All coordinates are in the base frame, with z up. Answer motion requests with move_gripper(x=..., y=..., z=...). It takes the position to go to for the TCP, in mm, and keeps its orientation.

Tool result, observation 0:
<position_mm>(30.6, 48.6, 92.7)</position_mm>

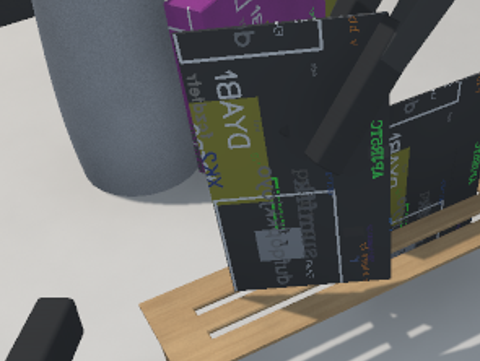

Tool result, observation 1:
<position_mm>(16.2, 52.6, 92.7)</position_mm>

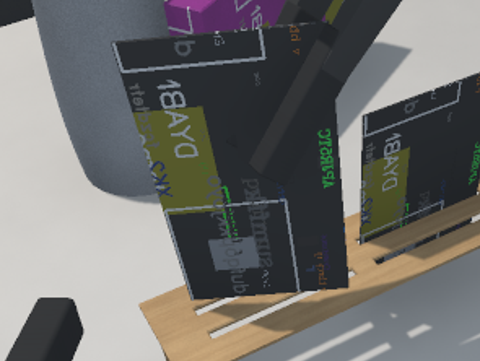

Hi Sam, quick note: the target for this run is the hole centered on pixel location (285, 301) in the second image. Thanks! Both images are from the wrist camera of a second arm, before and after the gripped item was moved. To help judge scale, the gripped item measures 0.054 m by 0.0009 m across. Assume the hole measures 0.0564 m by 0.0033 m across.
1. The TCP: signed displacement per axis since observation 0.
(-14.4, 4.0, 0.0)

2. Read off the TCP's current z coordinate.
92.7

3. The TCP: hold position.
move_gripper(x=16.2, y=52.6, z=92.7)

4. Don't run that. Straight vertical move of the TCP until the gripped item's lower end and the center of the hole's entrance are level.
move_gripper(x=16.2, y=52.6, z=88.8)
